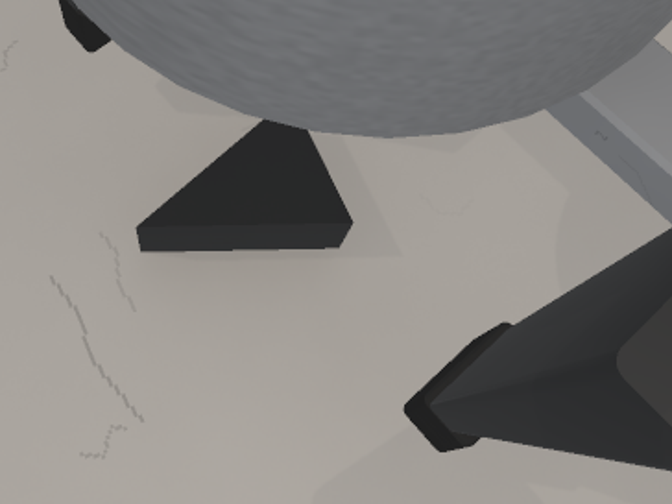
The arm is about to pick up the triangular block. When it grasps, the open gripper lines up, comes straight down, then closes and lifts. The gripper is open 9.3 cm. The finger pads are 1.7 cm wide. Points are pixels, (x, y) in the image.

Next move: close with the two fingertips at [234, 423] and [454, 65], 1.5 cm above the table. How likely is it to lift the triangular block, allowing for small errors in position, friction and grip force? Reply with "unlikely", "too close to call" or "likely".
too close to call
